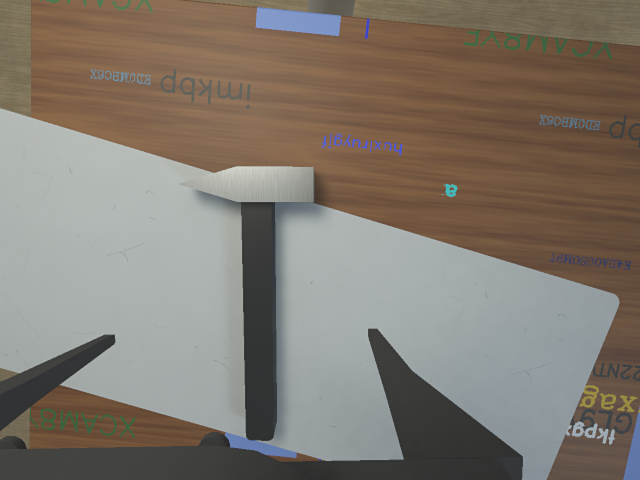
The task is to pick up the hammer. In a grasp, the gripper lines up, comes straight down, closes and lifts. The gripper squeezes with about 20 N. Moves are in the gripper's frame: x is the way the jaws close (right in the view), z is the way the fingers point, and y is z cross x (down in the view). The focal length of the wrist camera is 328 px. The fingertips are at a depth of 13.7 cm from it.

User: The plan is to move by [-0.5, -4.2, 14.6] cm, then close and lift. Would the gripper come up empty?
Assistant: No.
